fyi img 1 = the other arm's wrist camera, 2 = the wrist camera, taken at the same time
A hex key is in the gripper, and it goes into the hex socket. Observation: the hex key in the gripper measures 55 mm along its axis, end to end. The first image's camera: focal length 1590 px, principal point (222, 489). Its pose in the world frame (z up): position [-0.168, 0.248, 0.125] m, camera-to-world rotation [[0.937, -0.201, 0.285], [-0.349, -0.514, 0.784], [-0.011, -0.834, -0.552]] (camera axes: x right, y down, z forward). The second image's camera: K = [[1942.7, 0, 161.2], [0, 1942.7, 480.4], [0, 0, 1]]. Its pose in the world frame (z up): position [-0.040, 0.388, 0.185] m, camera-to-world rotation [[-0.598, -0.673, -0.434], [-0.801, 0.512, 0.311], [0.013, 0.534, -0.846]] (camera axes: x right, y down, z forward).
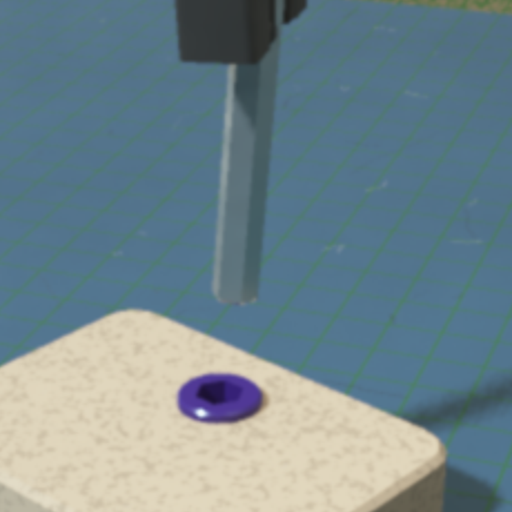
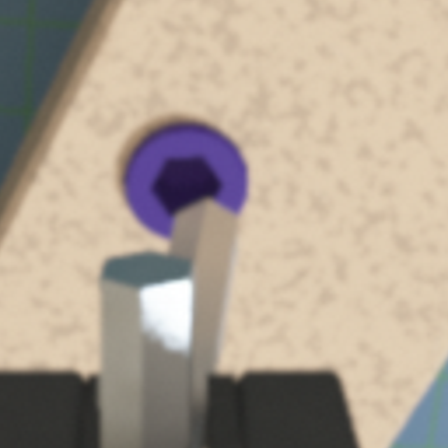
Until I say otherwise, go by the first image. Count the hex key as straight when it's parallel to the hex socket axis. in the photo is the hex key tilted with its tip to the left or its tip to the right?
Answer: left
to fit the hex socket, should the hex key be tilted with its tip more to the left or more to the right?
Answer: right
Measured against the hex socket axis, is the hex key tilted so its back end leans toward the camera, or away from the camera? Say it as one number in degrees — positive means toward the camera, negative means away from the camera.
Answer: -5
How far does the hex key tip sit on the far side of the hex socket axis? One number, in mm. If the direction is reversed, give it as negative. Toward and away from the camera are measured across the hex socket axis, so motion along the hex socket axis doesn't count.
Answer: -2.2
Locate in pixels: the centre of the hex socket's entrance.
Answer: (219, 392)
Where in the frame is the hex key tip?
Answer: (234, 297)
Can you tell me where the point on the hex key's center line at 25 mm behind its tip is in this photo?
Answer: (249, 111)
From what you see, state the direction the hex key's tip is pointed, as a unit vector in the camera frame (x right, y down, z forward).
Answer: [-0.07, 0.88, 0.47]
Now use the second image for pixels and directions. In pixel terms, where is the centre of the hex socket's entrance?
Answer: (186, 187)
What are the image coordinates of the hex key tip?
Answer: (207, 230)
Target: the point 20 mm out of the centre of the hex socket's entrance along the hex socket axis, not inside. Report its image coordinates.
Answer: (192, 280)
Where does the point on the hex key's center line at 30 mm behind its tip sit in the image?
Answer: (177, 380)
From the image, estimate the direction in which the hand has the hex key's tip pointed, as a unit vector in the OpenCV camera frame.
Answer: [0.10, -0.48, 0.87]
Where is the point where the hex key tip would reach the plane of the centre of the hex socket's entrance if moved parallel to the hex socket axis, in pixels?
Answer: (202, 160)
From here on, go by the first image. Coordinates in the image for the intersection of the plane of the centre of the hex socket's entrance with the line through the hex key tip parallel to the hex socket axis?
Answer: (235, 400)
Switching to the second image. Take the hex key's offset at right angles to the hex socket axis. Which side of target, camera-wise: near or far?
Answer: Near.
